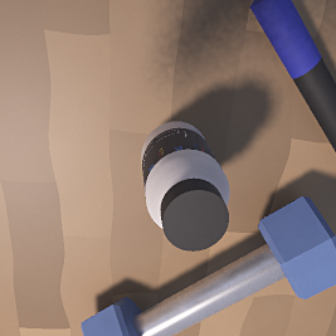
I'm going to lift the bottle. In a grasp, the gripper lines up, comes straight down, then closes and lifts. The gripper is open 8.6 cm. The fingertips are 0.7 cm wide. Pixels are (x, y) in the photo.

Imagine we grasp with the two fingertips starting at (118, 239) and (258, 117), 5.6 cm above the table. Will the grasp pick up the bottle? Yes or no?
Yes
